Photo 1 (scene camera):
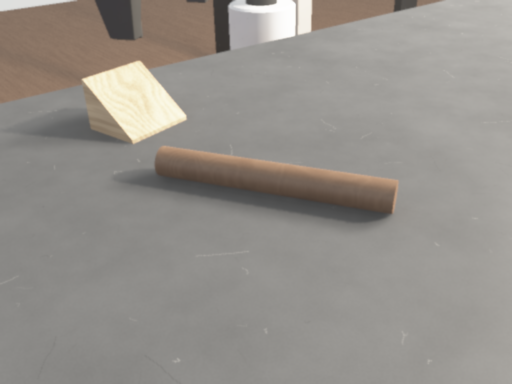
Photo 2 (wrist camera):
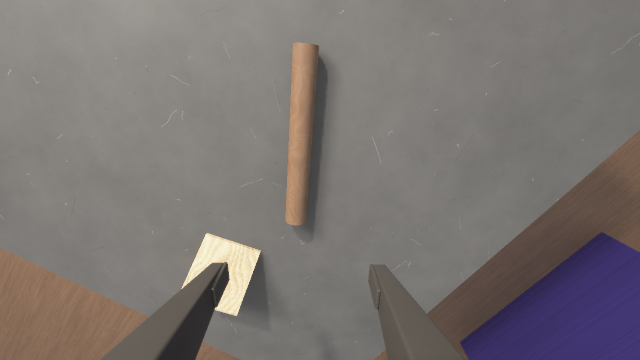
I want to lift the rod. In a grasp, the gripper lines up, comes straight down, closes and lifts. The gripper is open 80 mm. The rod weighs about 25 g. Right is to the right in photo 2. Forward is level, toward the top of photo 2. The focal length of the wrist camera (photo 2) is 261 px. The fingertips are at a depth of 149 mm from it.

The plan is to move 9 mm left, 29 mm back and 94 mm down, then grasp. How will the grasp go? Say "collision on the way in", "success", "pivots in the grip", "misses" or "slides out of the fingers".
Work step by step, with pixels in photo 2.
Open fingertips: (255, 227) and (339, 228)
Their height above the table: 6 mm
Way in: clear.
Between the pads: nothing. They close 4 mm to the side of it.
Answer: misses

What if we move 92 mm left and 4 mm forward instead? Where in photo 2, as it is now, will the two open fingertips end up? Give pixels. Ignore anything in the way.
(65, 265) and (207, 267)

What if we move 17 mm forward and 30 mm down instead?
(240, 218) and (362, 220)
